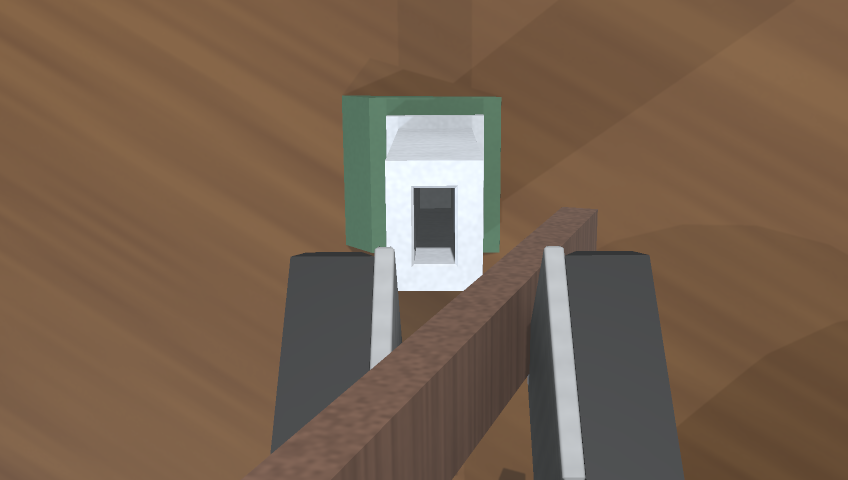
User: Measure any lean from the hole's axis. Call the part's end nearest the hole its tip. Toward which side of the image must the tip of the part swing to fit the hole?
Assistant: Left
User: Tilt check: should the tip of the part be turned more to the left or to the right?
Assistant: left
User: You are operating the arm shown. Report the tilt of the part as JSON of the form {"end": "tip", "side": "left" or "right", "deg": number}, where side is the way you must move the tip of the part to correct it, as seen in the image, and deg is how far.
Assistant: {"end": "tip", "side": "left", "deg": 21}
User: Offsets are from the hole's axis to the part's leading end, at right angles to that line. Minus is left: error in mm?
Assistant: 16 mm
